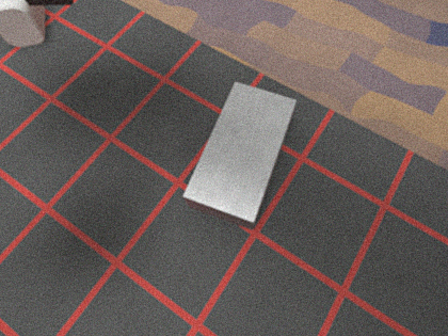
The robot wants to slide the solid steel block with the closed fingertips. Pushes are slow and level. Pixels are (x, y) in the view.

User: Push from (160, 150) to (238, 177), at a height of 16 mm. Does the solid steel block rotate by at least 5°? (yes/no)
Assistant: yes
